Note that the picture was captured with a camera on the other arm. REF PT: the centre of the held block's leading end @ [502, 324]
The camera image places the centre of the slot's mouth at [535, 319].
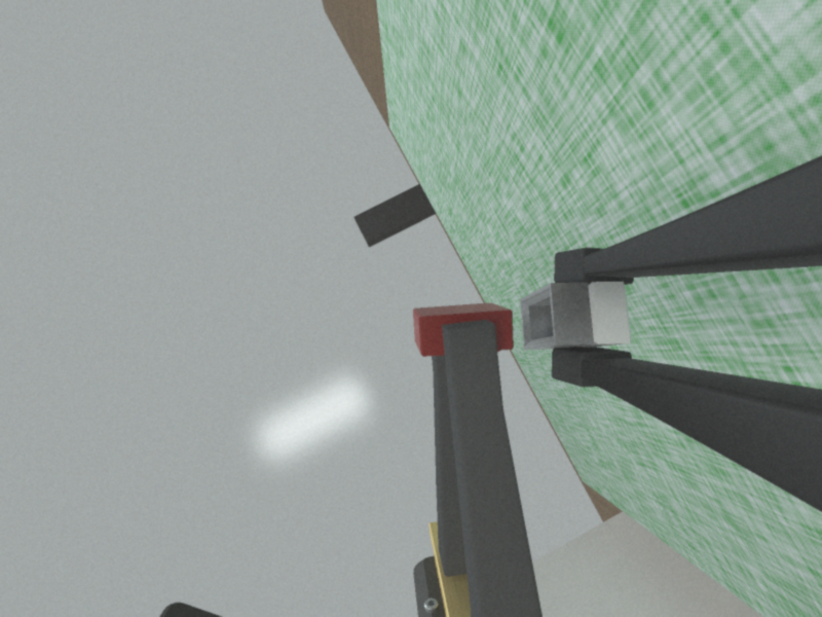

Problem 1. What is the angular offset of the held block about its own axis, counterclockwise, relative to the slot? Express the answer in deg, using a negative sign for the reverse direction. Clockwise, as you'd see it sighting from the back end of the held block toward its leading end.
-15

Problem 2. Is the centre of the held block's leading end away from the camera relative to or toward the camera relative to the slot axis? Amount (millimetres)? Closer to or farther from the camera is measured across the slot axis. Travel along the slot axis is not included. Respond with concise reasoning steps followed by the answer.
Leading end at [502, 324], slot at [535, 319]
Gap along the axis ≈ 14.9 mm
Pushed straight in, it lands at [551, 322]
Its miss has a component of 15.0 px toward the camera
Scale that way ≈ 1.26 px/mm
Offset = 15.0 / 1.26 = 11.9 mm
So: Toward, 11.9 mm

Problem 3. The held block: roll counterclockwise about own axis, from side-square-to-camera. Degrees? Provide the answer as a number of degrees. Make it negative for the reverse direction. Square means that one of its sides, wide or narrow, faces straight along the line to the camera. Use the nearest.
-10

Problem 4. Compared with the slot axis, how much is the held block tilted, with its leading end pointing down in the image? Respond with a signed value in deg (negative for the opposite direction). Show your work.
Leading end at [502, 324]
20 mm back along its center line: [436, 329]
If it were straight, that would be at [436, 325]
The difference has a component of 3.4 px down in the image
At about 3.39 px/mm, that's 3.4 / 3.39 = 1.0 mm
Its back end leans asin(1.0 / 20) = 3° that way, so its leading end points up in the image
So: -3
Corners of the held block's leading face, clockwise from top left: [492, 304], [512, 311], [513, 346], [494, 334]
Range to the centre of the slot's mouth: 13.6 cm
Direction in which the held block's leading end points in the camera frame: [0.99, -0.07, 0.07]
